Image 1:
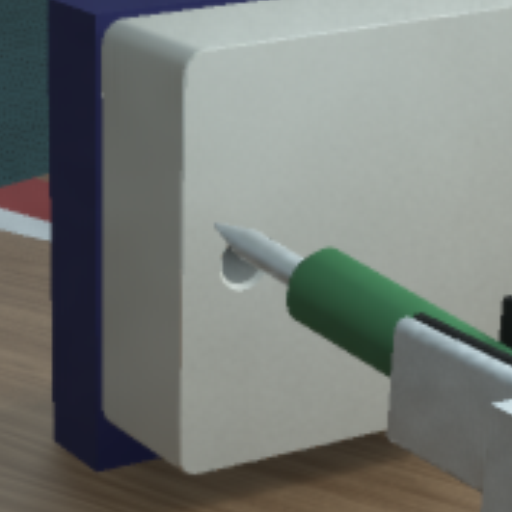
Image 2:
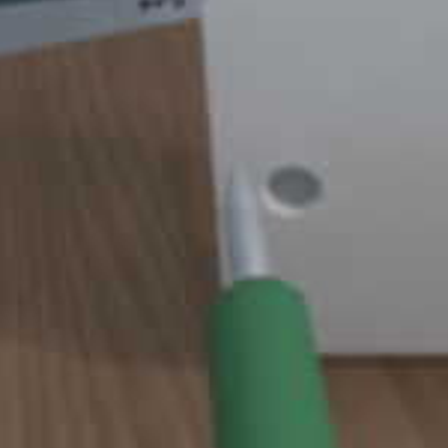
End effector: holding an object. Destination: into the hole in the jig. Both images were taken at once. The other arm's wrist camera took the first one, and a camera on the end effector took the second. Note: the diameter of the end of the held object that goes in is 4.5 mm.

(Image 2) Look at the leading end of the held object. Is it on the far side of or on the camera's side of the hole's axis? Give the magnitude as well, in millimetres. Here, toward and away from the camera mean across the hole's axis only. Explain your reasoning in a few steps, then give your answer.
Image 2: leading end at [234, 163], hole at [292, 192]
Image 1: leading end at [215, 224], hole at [244, 261]
Let g be the gap along the axis, d the offset away from image 2's camera, and s the offset to the right in image 2
s ≈ -8.3 mm
In image 2 it looks -3.3 mm out along the axis: 0.66 g + 0.75 d + 0.04 s = -3.3
In image 1 it looks -2.8 mm across the axis (down is positive): 0.91 d - 0.42 s = -2.8
Solving: g = 3.4 mm, d = -6.9 mm
Final answer: camera's side, 6.9 mm
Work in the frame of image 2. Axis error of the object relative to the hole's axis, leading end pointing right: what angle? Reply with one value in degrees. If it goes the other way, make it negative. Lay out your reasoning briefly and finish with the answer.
Leading end at [234, 163]
30 mm back along its center line: [267, 396]
If it were straight, that would be at [201, 368]
The difference has a component of 68.9 px right
At about 10.16 px/mm, that's 68.9 / 10.16 = 6.8 mm
Its rear end leans asin(6.8 / 30) = 13° that way, so its leading end points left
Final answer: -13
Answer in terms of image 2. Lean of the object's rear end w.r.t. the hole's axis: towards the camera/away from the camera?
away
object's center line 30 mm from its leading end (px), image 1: [362, 312]
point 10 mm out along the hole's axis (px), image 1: [281, 280]
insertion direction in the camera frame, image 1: [-0.44, -0.39, 0.81]
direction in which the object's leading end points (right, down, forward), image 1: [-0.61, -0.50, 0.61]
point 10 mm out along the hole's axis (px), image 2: [289, 245]
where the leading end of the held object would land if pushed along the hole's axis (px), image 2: [237, 147]
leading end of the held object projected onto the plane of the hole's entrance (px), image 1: [203, 219]
